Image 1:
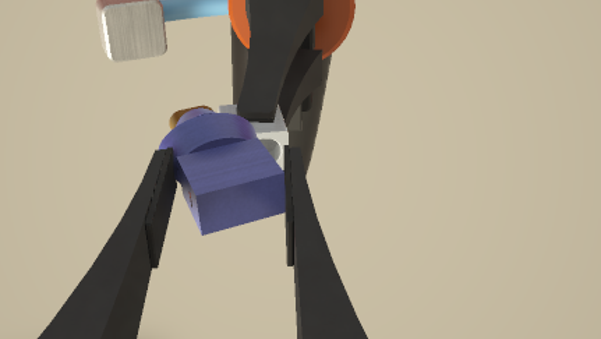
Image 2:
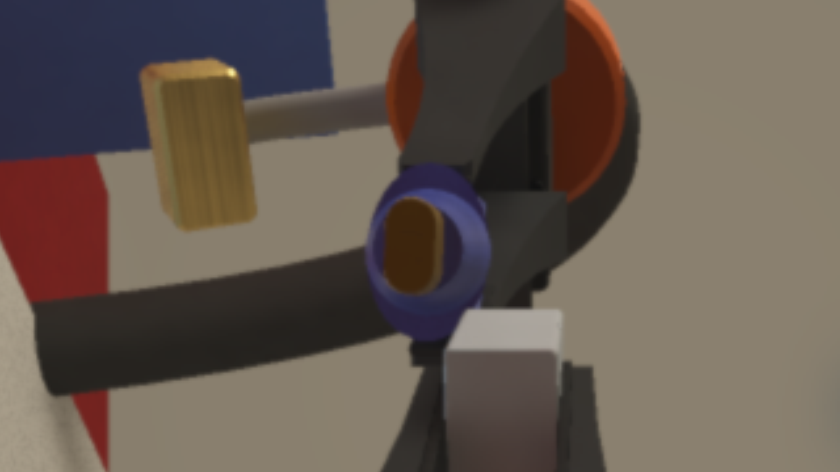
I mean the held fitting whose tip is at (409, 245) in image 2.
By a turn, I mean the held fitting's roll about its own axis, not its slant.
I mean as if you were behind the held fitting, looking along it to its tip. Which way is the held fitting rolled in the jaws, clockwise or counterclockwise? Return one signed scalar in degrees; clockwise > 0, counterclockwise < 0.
-3
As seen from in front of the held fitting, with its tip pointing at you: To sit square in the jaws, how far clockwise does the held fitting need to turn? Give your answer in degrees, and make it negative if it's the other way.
-3
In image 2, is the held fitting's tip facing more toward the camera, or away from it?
toward
